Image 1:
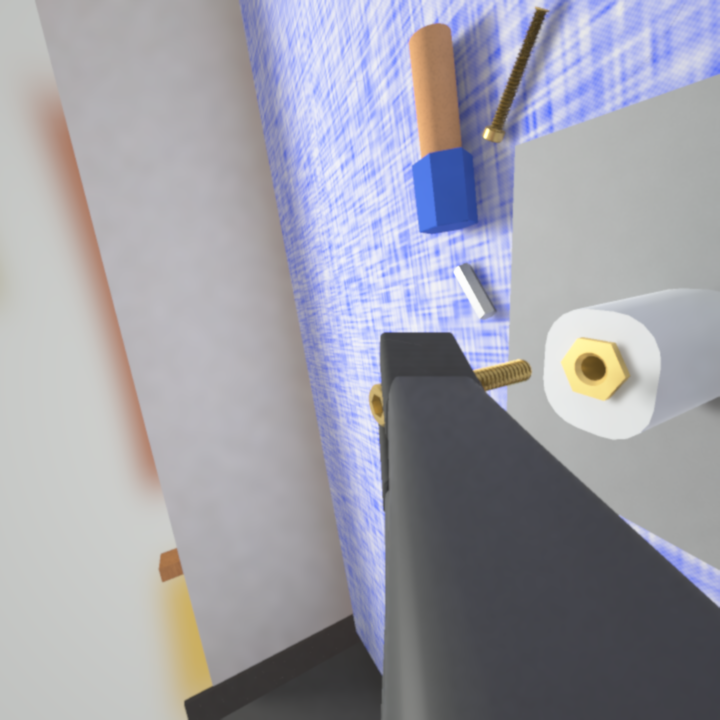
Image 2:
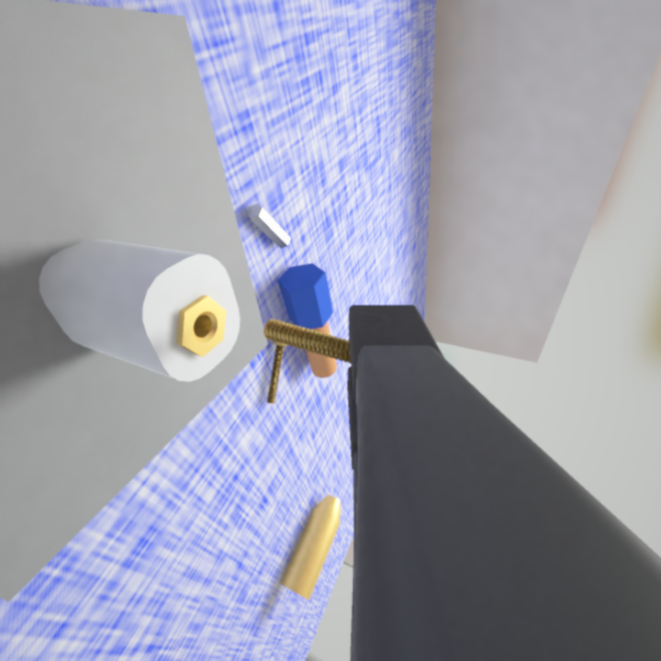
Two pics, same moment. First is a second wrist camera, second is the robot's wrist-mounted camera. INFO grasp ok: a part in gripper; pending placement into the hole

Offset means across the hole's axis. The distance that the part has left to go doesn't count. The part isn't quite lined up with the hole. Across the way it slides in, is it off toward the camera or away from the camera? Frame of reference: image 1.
away

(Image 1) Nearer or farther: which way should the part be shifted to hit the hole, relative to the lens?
Nearer

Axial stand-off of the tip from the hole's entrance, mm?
16.4 mm

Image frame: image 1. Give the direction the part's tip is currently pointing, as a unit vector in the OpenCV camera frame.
[0.89, -0.17, 0.42]

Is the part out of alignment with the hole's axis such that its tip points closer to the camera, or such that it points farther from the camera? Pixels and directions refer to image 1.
Farther

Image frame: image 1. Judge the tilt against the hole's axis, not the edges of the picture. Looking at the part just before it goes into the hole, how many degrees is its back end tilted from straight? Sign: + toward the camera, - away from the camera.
+2°

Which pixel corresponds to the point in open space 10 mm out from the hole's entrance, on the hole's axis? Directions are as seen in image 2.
(233, 334)

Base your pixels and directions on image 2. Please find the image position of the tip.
(269, 328)

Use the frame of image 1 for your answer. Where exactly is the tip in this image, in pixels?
(523, 370)

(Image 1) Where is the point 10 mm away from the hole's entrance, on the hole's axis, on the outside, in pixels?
(564, 377)

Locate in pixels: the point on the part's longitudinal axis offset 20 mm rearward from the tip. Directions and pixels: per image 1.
(463, 384)

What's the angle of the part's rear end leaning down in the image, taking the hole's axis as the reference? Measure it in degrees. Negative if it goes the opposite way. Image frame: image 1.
-2

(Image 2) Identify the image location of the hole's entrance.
(205, 327)

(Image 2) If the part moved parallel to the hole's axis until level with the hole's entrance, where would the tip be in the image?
(224, 318)

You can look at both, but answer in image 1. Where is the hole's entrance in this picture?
(590, 369)

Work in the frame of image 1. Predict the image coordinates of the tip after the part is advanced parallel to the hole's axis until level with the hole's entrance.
(565, 357)

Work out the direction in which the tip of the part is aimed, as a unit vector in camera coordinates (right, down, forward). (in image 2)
[-0.89, -0.24, 0.39]

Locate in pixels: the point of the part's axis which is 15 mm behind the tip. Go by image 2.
(315, 342)

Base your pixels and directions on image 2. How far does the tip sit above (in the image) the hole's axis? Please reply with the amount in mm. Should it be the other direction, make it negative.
+3.8

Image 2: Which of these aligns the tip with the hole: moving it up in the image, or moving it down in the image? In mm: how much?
3.8 mm down
